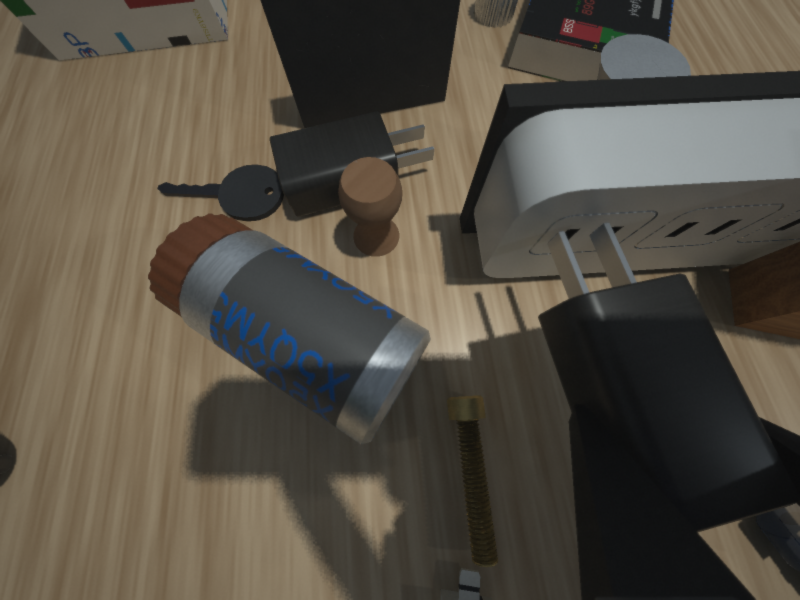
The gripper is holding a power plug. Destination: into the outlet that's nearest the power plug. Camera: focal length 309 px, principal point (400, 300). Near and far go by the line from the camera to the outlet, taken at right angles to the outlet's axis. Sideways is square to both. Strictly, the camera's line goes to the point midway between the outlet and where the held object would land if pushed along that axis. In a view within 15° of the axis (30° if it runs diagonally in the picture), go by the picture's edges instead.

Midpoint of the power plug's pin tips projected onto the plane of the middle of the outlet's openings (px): (574, 222)
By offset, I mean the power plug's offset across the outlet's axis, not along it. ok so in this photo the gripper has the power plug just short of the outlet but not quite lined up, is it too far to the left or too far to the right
too far to the left
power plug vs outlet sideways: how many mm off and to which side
2.3 mm, left
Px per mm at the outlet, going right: 4.0
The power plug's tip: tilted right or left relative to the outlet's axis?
Left
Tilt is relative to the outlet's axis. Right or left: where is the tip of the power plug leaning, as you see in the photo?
left
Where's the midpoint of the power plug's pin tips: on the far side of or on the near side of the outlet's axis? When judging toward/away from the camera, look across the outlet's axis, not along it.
Near side
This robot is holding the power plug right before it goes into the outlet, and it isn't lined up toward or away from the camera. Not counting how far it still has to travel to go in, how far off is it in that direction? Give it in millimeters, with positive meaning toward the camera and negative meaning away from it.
+11.0 mm
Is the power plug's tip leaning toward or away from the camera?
It's leaning toward the camera.
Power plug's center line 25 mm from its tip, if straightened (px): (601, 321)
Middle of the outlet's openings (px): (587, 235)
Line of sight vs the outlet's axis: 67°
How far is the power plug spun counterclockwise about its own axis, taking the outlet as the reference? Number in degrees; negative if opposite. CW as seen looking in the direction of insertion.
-1
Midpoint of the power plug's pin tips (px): (576, 232)
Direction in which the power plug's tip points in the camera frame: [-0.21, -0.94, 0.28]
